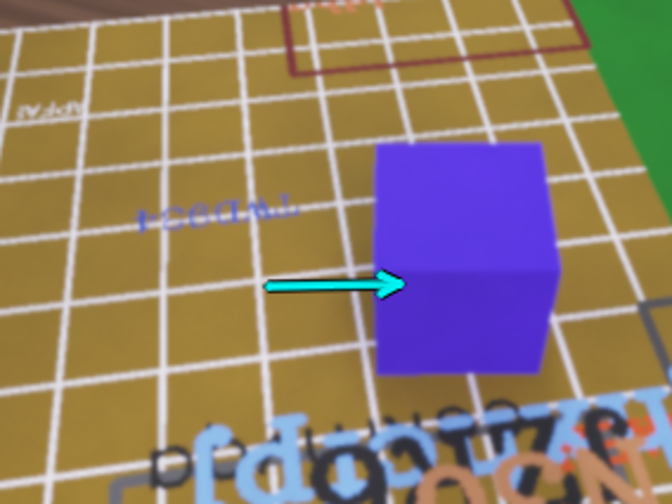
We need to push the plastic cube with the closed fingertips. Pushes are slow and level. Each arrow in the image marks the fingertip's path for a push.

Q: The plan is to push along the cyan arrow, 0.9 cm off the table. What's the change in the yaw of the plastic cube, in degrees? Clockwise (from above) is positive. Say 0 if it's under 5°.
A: 0

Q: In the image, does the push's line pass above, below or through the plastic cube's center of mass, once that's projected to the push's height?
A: Through it

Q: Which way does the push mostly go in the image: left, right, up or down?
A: right

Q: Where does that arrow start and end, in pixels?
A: From (268, 286) to (399, 283)
